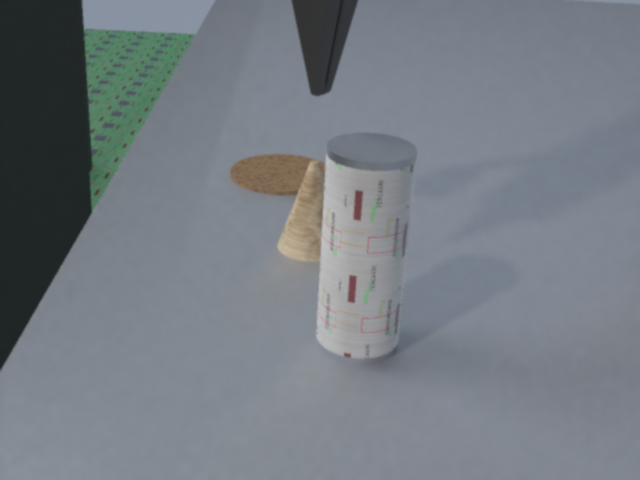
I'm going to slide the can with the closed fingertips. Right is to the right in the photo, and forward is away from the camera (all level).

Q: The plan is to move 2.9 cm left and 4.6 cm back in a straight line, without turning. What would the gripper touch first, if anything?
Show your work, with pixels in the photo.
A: Path of the gripper's tip: [320, 93] to [268, 114]
Height above the table: 15.6 cm to 15.6 cm
Nothing is in the way.
Answer: Nothing
